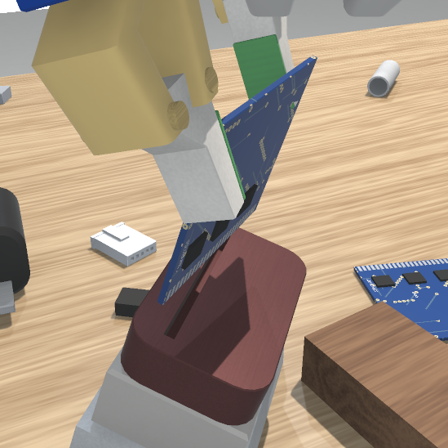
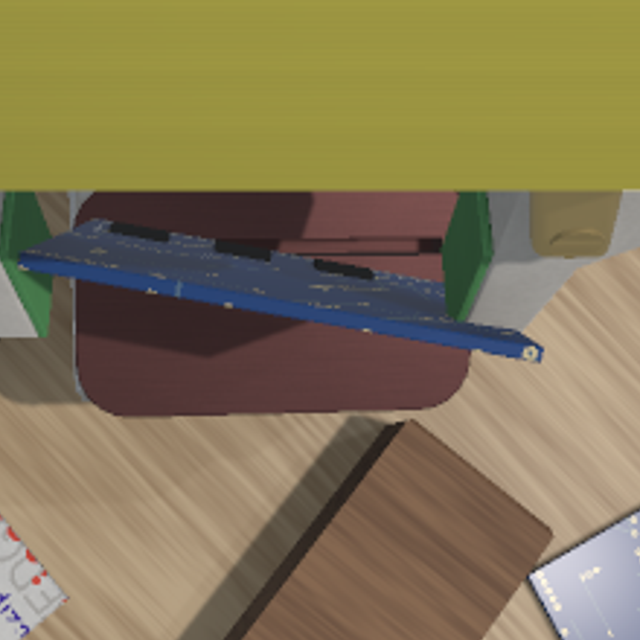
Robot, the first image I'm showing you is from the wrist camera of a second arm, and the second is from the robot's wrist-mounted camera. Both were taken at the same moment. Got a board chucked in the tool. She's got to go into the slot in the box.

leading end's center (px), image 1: (211, 251)
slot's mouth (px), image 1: (201, 277)
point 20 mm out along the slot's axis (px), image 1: (223, 222)
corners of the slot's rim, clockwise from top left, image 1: (223, 230), (231, 233), (174, 339), (163, 334)
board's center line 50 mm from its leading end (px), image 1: (271, 91)
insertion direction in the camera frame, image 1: [-0.28, 0.81, 0.52]
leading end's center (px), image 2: (269, 255)
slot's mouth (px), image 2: (278, 247)
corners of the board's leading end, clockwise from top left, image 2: (100, 219), (438, 281), (435, 291), (98, 229)
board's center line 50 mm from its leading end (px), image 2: (283, 306)
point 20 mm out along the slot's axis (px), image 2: (294, 260)
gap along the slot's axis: 11.8 mm
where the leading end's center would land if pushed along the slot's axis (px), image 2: (261, 248)
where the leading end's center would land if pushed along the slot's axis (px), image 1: (199, 283)
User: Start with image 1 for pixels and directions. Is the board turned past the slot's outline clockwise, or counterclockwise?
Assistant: clockwise
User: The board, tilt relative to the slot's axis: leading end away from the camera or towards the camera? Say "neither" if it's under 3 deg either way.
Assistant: away
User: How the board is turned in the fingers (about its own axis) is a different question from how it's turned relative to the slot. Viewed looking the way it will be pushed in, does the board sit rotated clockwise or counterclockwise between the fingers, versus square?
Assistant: clockwise
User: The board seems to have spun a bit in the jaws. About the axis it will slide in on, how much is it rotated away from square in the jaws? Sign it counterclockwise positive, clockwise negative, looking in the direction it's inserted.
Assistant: -11°
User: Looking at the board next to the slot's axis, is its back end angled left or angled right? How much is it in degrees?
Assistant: 0 deg
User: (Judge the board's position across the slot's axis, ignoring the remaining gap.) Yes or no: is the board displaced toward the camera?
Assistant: Yes
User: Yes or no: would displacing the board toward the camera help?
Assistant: No
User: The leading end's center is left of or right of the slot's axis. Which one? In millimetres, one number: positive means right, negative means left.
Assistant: -0.1
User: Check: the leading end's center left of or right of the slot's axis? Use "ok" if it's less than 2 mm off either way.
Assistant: ok
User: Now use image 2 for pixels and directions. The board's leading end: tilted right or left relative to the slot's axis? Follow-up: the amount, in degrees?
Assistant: right, 5 deg
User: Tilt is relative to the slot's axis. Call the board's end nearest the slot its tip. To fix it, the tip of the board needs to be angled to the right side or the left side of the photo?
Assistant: It needs to be angled to the left side.
